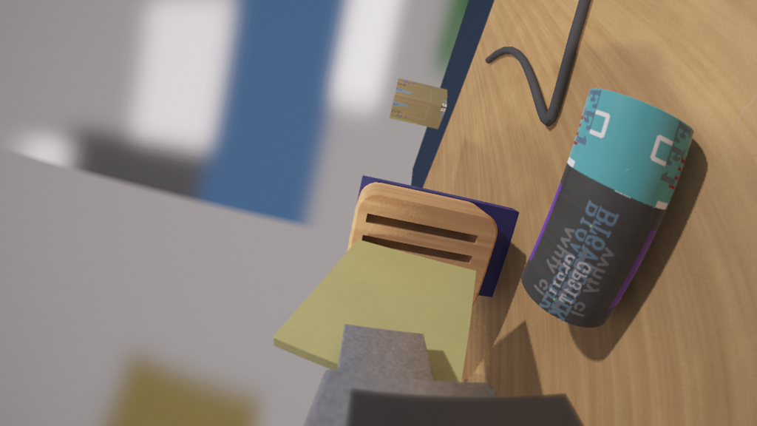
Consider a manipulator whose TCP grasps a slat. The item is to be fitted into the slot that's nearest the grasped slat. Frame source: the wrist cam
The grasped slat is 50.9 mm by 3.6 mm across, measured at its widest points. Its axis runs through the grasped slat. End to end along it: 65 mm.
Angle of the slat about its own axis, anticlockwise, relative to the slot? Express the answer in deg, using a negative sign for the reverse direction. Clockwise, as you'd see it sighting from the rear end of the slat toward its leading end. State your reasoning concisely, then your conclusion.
Across its leading end, its midline runs from [357, 242] to [474, 274]
Matched to the slot, that would run from [357, 240] to [474, 276]
So it's rolled about 3° anticlockwise
=> 3

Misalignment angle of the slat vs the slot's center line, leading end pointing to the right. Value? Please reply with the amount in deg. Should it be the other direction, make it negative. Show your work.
Leading end at [415, 258]
30 mm back along its center line: [396, 299]
If it were straight, that would be at [424, 291]
The difference has a component of 29.8 px to the left
At about 3.01 px/mm, that's 29.8 / 3.01 = 9.9 mm
Its rear end leans asin(9.9 / 30) = 19° that way, so its leading end points to the right
=> 19

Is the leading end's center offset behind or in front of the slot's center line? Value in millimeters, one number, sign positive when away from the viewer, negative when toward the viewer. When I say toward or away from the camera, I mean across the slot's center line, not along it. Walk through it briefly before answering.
Leading end at [415, 258], slot at [418, 250]
Gap along the axis ≈ 12.5 mm
Pushed straight in, it lands at [412, 248]
Its miss has a component of 3.2 px toward the viewer
Scale that way ≈ 2.09 px/mm
Offset = 3.2 / 2.09 = 1.5 mm
=> -1.5

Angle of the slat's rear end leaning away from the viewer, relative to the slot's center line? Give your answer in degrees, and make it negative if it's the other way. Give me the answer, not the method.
2

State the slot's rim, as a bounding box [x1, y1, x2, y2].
[360, 234, 472, 264]

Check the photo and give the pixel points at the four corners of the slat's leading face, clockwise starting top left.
[358, 239], [476, 270], [473, 277], [357, 246]

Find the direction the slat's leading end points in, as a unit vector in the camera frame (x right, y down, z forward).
[0.30, -0.33, 0.89]

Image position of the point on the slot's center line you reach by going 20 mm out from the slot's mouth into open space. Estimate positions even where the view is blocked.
[423, 267]

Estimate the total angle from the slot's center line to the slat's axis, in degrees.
19°
